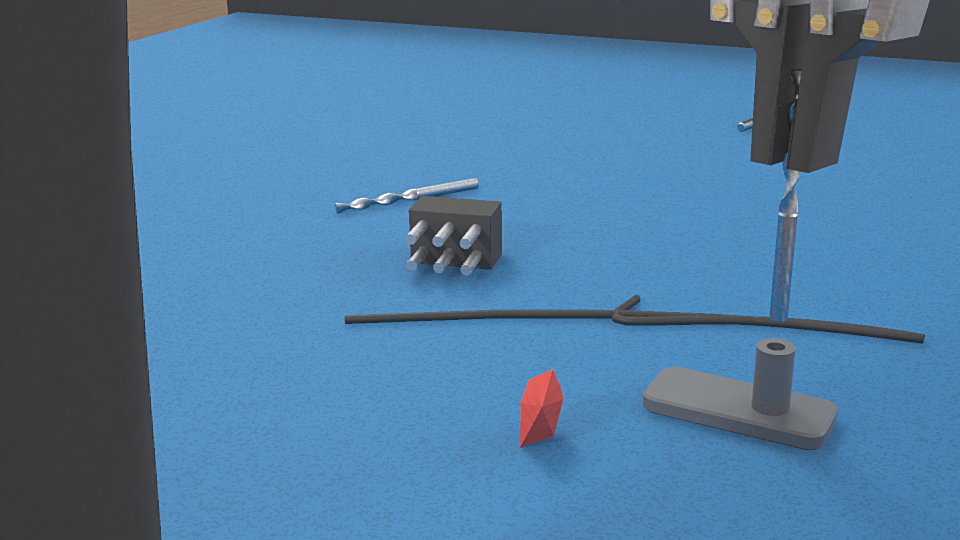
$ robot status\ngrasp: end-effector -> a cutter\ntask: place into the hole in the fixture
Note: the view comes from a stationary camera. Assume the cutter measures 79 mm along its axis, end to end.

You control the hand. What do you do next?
It's lined up and straight, so slide it straight in.
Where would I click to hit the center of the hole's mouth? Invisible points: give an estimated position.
[775, 346]
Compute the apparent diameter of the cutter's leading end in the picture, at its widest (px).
15 px
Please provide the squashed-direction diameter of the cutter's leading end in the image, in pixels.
6 px
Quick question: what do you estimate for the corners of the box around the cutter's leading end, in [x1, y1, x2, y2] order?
[771, 315, 785, 321]
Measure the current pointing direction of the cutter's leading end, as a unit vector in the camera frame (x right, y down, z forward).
[0.02, 0.92, 0.38]
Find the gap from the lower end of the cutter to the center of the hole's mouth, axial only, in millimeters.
10 mm
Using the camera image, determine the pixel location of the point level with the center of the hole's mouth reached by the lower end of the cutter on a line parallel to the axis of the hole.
[775, 346]
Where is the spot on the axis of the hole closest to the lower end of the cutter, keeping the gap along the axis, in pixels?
[778, 318]
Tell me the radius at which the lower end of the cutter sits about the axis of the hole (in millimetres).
0 mm
